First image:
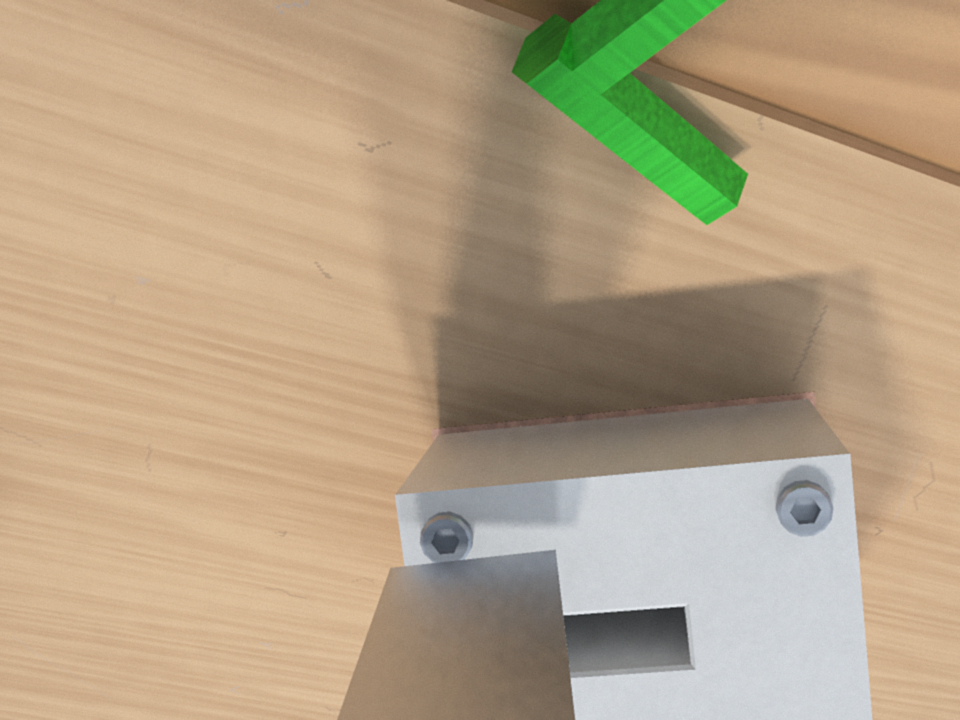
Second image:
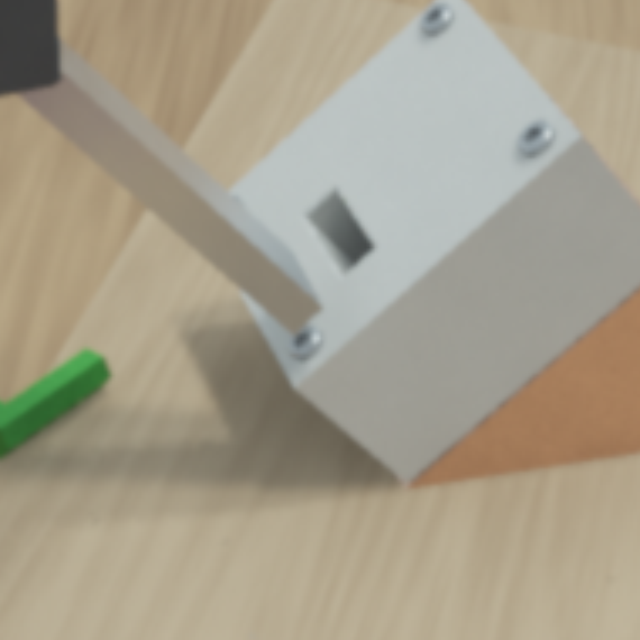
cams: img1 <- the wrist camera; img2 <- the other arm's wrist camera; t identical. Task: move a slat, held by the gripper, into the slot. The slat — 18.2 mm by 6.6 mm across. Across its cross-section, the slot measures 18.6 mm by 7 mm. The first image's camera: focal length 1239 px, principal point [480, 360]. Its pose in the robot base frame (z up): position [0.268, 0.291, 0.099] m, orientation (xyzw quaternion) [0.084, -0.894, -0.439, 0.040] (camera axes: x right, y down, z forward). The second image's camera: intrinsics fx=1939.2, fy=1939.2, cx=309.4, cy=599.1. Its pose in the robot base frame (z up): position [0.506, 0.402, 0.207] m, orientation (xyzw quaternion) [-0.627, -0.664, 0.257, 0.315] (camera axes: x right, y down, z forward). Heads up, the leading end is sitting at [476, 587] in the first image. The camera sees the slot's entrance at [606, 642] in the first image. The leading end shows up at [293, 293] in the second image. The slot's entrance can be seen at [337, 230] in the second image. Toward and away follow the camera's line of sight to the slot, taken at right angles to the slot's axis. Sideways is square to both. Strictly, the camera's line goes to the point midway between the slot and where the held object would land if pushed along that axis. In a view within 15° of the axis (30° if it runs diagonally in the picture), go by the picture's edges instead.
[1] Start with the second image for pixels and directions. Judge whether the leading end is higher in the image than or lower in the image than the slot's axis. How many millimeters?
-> 12 mm lower
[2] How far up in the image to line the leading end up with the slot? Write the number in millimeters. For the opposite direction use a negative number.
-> +12
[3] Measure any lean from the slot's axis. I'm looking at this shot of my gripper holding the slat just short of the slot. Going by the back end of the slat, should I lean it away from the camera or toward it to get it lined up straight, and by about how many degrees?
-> Toward the camera, 5.6°
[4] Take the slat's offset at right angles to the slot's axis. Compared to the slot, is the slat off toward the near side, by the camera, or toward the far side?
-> Toward the near side, 11 mm.
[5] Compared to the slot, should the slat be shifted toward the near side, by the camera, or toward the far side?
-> Toward the far side, 11 mm.
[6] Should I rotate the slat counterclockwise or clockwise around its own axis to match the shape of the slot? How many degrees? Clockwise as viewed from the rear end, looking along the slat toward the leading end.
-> 0.0°
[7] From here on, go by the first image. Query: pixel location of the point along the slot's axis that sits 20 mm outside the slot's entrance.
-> [602, 718]
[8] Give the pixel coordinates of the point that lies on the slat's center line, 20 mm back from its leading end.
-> [469, 651]
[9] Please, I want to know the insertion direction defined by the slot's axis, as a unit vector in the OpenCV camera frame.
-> [0.12, -0.15, 0.98]
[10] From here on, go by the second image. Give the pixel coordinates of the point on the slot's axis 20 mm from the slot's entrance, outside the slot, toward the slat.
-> [265, 160]
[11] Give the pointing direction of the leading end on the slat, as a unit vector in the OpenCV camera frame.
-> [0.63, 0.47, 0.63]
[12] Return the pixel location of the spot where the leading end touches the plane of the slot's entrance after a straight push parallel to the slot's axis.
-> [318, 316]
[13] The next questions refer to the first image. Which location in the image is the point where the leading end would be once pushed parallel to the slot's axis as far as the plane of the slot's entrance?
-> [483, 567]
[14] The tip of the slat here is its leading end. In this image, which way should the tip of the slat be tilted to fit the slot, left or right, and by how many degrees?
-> Right, 4.8 degrees
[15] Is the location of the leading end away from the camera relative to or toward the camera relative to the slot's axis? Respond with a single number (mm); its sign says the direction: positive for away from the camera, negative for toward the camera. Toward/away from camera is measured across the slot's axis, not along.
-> -6
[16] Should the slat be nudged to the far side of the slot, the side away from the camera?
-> Yes
